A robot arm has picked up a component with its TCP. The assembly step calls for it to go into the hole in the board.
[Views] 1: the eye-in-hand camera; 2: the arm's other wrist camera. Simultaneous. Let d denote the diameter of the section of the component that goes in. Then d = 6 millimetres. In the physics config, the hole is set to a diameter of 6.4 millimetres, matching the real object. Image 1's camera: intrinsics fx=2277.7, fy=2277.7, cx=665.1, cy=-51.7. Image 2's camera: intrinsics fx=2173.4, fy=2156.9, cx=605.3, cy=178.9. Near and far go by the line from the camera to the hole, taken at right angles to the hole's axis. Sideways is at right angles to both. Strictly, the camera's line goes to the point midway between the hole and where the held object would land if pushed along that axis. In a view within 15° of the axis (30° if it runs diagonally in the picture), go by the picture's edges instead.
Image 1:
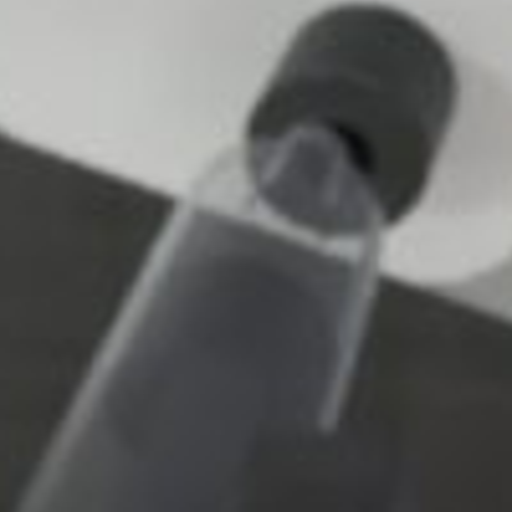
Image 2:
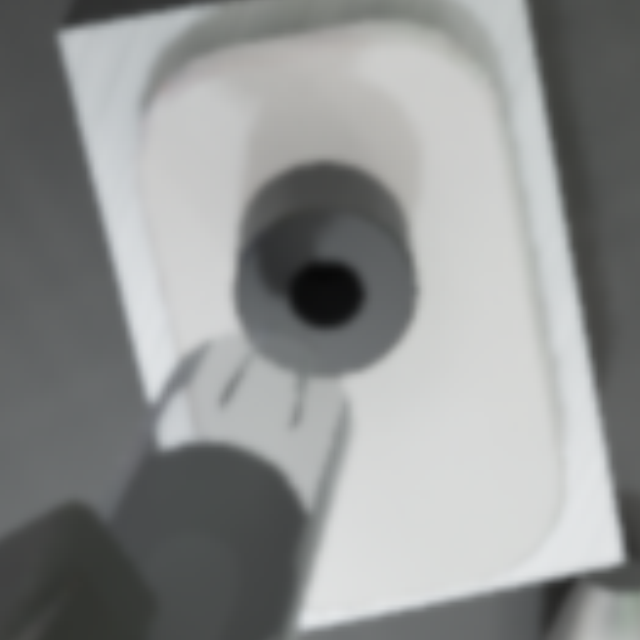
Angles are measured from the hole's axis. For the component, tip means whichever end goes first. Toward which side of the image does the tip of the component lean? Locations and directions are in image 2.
Right
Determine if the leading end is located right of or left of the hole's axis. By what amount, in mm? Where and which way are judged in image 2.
Left, 3.4 mm
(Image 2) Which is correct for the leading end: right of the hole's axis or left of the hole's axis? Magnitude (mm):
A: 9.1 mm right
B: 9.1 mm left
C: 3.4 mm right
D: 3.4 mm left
D
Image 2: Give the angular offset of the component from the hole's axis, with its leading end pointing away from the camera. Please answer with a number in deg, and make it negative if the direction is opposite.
1
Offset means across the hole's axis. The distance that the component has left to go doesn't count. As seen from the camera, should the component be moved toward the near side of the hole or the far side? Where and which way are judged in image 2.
near
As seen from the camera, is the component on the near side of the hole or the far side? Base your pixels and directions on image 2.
far
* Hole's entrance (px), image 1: (335, 157)
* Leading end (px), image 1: (313, 153)
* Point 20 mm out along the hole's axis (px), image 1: (274, 289)
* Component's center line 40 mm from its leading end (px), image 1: (212, 404)
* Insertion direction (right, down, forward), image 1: [0.08, -0.38, 0.92]
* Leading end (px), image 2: (284, 349)
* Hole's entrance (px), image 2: (326, 294)
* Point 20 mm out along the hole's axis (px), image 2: (330, 388)
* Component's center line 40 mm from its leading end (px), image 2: (191, 580)
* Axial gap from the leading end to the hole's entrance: 6.9 mm
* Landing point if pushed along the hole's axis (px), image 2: (284, 318)
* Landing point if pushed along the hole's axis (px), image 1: (333, 112)
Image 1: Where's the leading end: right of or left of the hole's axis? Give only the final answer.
Left
